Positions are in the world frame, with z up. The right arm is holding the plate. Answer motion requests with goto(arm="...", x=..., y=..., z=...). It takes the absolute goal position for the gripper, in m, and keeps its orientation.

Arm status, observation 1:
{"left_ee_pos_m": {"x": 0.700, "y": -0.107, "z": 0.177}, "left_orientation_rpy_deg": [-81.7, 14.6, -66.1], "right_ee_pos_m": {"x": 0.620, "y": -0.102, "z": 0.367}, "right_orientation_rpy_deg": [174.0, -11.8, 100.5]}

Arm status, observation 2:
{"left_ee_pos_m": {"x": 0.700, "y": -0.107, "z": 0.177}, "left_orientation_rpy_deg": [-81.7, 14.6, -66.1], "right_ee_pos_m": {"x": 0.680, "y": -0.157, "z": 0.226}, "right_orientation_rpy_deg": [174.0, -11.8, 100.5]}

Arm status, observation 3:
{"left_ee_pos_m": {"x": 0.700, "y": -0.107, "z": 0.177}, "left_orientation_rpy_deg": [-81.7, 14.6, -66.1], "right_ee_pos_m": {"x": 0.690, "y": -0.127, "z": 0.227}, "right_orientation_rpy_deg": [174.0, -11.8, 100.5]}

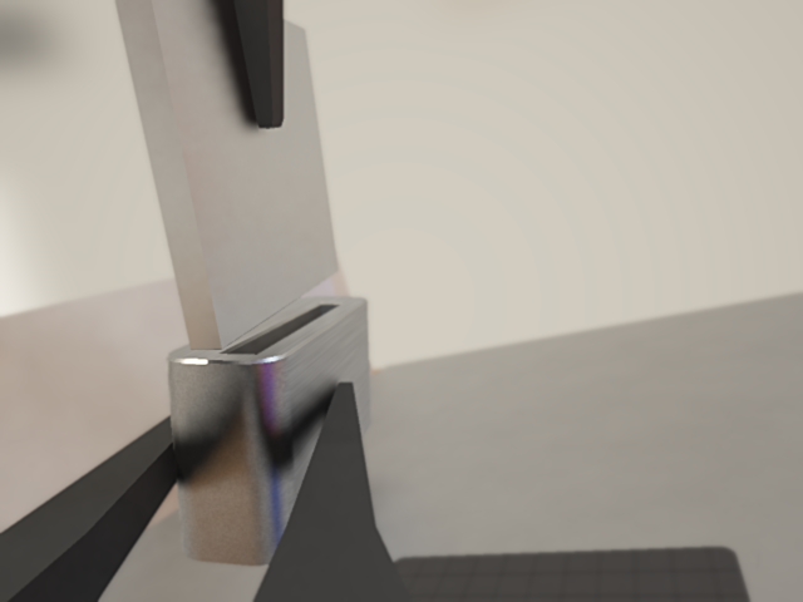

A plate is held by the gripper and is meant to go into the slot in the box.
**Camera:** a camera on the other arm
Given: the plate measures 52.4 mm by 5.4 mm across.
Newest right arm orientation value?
[174.0, -11.8, 100.5]
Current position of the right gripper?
{"x": 0.690, "y": -0.127, "z": 0.227}
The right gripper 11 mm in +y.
goto(arm="right", x=0.690, y=-0.116, z=0.227)
